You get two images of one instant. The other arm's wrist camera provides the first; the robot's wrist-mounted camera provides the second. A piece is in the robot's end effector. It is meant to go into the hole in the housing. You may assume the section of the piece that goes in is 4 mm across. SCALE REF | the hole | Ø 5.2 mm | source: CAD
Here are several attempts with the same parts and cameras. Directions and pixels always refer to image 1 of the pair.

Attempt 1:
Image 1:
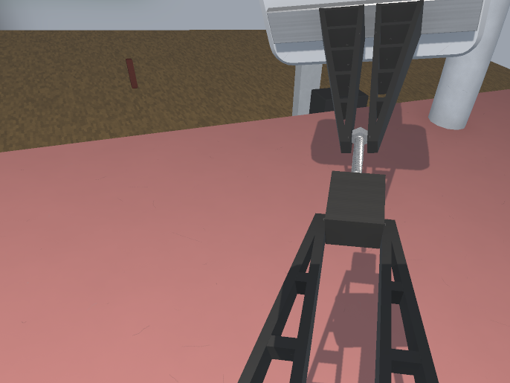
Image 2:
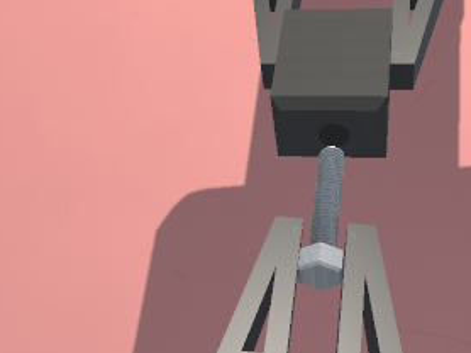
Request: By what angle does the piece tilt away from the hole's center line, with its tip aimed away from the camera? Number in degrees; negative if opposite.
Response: 0

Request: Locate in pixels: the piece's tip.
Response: [356, 175]

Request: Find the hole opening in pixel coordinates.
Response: [355, 183]

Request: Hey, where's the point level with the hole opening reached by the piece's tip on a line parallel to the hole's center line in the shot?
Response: [355, 183]

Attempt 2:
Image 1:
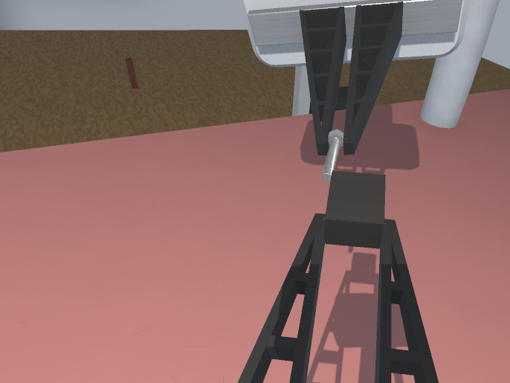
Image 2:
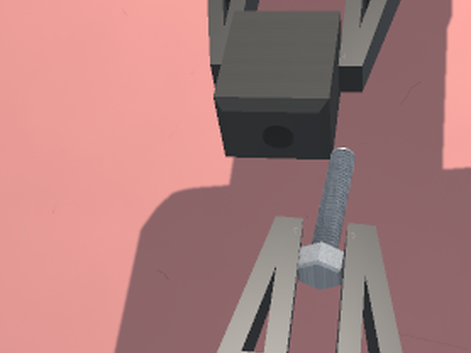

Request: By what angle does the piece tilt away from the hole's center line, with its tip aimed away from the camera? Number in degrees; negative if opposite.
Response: 1

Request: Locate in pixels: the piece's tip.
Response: [326, 177]

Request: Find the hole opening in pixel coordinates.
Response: [355, 183]

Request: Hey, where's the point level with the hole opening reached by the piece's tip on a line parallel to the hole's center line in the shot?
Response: [326, 183]

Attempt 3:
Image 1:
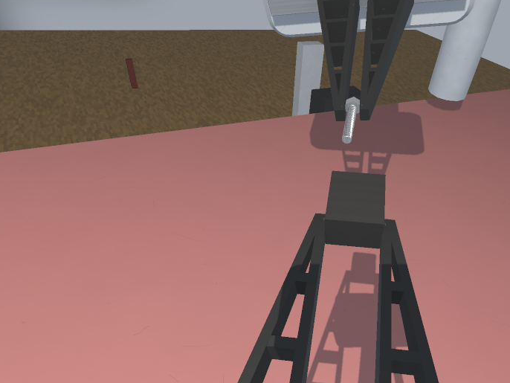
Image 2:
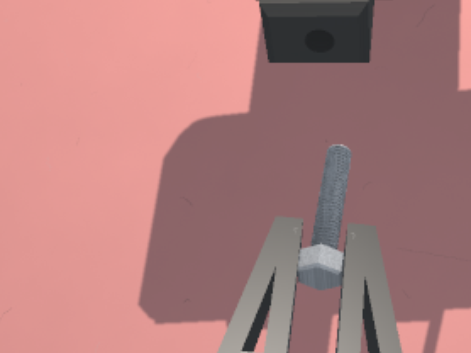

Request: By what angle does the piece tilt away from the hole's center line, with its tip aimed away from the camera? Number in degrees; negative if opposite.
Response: 2

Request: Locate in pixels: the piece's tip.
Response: [346, 139]

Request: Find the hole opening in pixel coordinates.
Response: [355, 183]

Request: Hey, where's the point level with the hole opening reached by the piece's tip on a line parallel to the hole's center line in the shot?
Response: [341, 183]
